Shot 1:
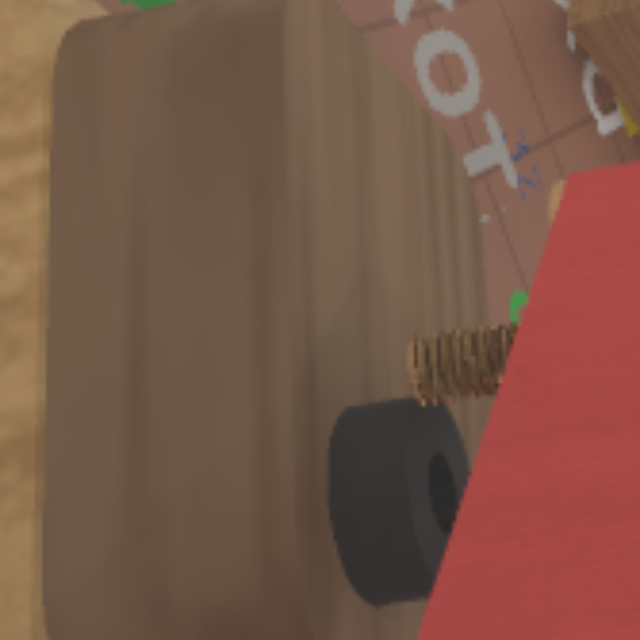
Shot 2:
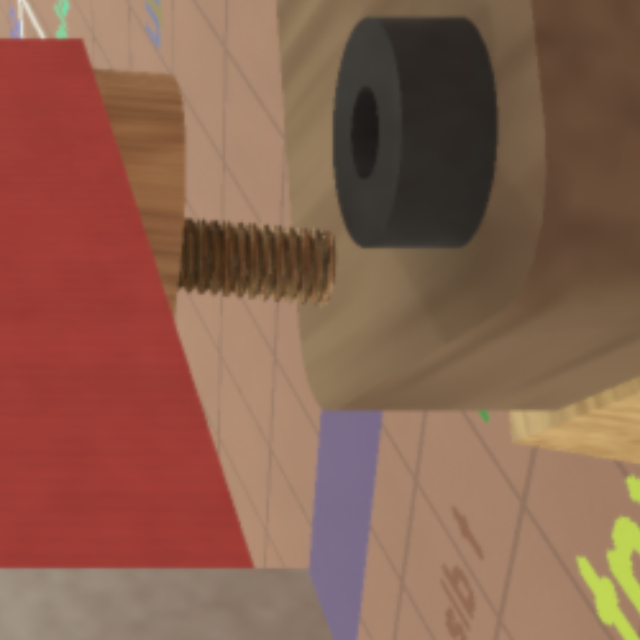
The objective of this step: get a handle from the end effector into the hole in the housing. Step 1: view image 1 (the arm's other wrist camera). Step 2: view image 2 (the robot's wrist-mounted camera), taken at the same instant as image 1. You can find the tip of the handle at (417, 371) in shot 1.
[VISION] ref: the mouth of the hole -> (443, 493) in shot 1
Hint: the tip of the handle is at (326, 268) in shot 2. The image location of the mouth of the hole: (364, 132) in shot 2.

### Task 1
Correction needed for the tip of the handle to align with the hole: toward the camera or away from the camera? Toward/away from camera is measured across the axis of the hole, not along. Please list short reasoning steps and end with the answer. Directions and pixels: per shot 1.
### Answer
Shot 1: tip at (417, 371), hole at (443, 493)
Shot 2: tip at (326, 268), hole at (364, 132)
Let g be the gap along the axis, d the offset away from shot 1's camera, and s the offset downward in shot 1
s ≈ -10.2 mm
In shot 1 it looks -0.7 mm out along the axis: 0.95 g + 0.31 d + 0.01 s = -0.7
In shot 2 it looks 10.3 mm across the axis (down is positive): -0.82 d - 0.57 s = 10.3
Solving: g = 1.2 mm, d = -5.5 mm
So: Away
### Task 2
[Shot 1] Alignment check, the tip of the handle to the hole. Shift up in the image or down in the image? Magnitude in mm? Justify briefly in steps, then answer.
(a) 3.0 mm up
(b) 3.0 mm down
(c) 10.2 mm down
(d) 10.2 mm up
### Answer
Tip at (417, 371), hole at (443, 493)
Gap along the axis ≈ 1.2 mm
Pushed straight in, it lands at (403, 373)
Its miss has a component of 124.9 px up in the image
Scale that way ≈ 12.2 px/mm
Offset = 124.9 / 12.2 = 10.2 mm
So: c
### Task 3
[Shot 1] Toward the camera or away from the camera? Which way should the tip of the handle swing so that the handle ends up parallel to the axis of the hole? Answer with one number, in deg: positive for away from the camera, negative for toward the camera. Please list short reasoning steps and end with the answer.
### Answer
Tip at (417, 371)
10 mm back along its center line: (540, 354)
If it were straight, that would be at (537, 351)
The difference has a component of 3.0 px away from the camera
At about 3.18 px/mm, that's 3.0 / 3.18 = 0.9 mm
Its tail end leans asin(0.9 / 10) = 5° that way, so its tip points toward the camera
So: 5
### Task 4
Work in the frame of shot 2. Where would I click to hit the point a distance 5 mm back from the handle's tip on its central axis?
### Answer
(261, 262)
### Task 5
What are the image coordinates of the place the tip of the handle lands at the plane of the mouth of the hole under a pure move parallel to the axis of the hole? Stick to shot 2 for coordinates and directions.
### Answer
(341, 268)
